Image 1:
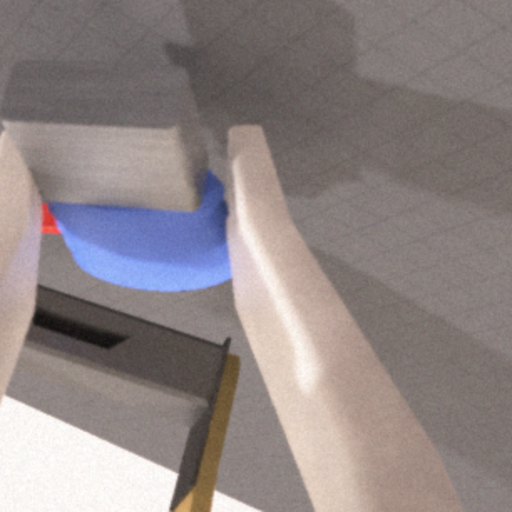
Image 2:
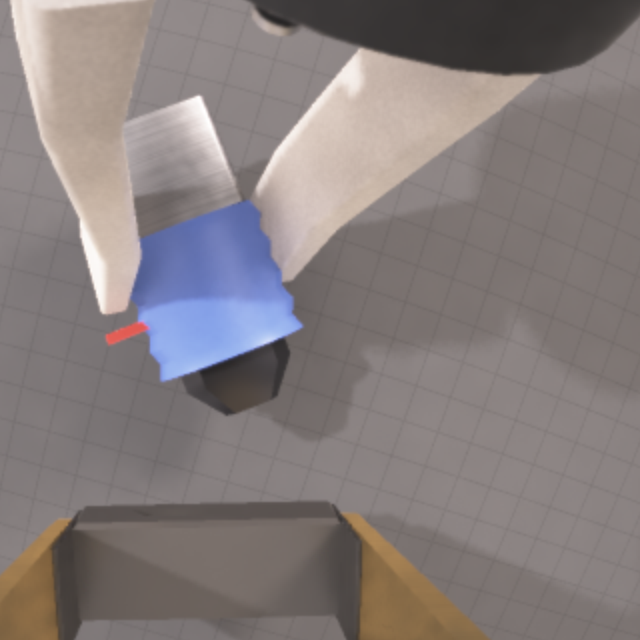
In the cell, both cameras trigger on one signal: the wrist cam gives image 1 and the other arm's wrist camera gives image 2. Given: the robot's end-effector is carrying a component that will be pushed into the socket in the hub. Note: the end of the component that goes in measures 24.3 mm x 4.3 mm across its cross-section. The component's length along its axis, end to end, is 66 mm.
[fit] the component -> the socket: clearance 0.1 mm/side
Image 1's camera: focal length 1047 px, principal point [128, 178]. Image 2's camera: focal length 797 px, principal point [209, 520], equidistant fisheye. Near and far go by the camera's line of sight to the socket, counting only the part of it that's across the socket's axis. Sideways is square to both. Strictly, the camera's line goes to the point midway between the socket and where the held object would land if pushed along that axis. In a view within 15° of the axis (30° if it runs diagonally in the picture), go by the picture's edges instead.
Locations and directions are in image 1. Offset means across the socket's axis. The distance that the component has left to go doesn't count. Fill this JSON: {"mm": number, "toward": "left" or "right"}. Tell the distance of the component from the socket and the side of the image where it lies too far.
{"mm": 14.3, "toward": "right"}
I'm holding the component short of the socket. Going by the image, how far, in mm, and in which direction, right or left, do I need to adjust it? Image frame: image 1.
14.3 mm, left
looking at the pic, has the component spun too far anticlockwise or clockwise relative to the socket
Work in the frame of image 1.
anticlockwise
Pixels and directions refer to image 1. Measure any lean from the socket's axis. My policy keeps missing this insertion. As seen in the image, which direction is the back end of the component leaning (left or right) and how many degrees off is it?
Left, 20 degrees
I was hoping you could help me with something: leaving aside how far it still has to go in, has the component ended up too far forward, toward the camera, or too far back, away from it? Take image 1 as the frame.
back
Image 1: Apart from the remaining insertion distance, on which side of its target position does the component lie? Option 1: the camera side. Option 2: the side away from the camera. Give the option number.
2
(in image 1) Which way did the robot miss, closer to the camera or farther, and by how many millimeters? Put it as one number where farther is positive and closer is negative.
+8.7 mm
